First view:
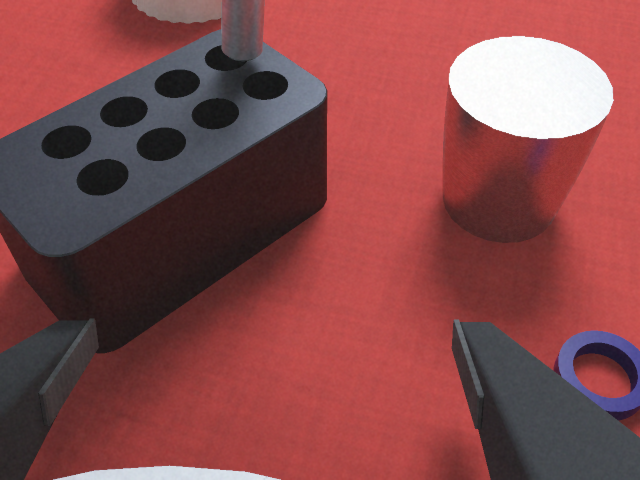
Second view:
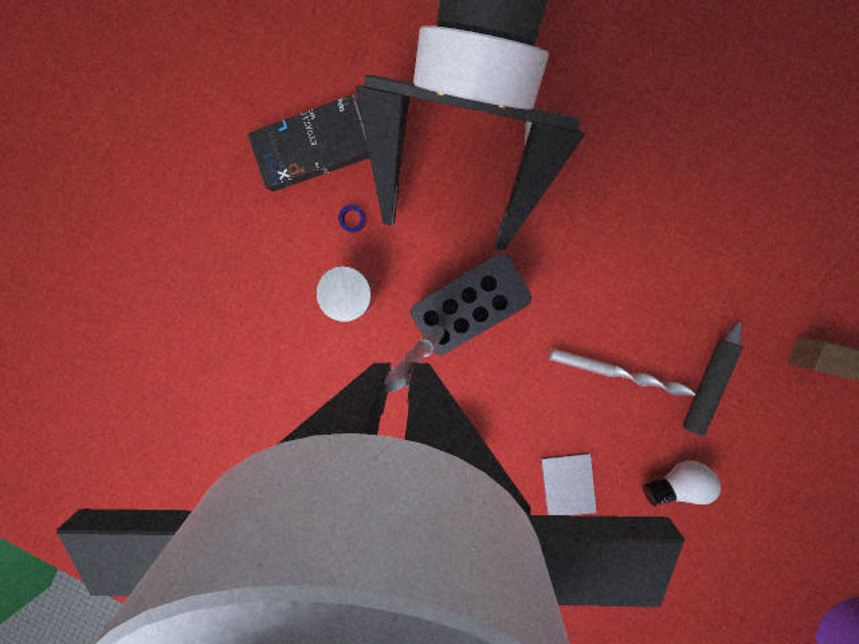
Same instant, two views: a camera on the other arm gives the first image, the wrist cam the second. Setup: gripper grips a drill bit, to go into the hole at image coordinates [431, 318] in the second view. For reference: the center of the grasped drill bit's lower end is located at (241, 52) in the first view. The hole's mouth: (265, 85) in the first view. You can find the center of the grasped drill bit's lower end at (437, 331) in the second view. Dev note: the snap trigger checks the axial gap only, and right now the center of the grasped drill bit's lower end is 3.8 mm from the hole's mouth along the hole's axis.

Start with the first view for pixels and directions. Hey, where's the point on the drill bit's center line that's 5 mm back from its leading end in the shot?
(242, 34)

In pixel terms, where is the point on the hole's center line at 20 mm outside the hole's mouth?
(259, 14)

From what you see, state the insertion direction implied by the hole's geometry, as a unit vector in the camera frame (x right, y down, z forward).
[0.01, 0.64, 0.77]

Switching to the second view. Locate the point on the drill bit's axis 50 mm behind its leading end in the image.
(424, 347)

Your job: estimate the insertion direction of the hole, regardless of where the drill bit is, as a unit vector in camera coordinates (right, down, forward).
[0.06, -0.11, 0.99]

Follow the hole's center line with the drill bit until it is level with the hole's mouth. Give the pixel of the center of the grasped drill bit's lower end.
(437, 331)

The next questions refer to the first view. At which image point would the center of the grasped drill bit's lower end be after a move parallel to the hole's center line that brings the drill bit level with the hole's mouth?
(243, 64)

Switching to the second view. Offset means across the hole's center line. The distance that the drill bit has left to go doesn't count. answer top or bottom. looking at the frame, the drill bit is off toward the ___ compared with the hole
bottom

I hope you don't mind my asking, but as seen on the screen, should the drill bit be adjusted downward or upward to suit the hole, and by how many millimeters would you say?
Upward, 9.5 mm

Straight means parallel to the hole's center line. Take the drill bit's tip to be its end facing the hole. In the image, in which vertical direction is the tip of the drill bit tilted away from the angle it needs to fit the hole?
Up

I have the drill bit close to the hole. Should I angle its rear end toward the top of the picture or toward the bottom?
Top

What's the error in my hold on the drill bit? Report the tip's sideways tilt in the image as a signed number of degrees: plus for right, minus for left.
7°
